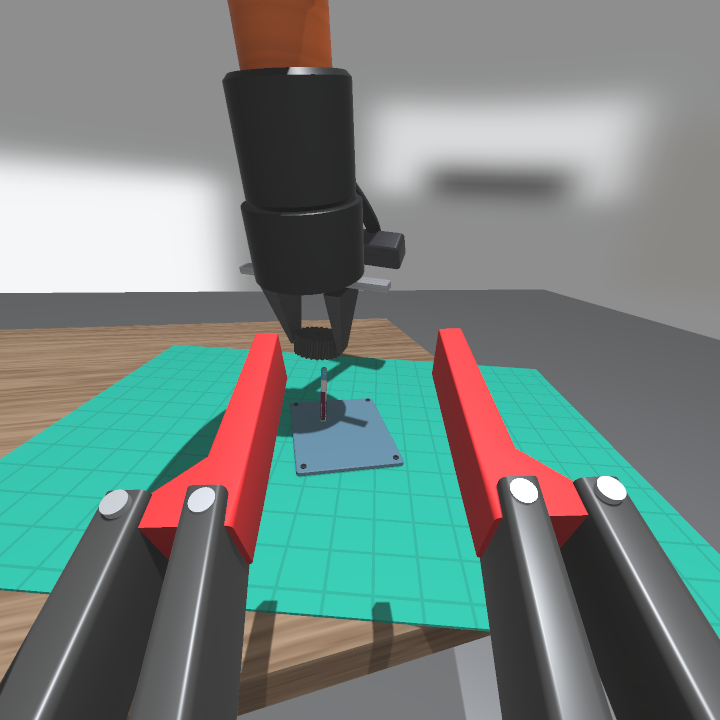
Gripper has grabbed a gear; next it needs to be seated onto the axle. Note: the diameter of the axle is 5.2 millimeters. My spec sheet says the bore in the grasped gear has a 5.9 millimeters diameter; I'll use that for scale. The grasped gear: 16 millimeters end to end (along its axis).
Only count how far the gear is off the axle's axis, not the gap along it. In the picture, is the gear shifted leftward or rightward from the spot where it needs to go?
It's shifted leftward.
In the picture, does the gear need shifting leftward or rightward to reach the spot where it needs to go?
It needs shifting rightward.
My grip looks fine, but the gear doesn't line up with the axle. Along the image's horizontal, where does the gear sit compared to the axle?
To the left of it.
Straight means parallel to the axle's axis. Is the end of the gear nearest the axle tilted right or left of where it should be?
left
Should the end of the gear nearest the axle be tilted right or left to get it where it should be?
right
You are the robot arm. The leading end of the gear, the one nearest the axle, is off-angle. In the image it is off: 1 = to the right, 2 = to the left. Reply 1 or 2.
2
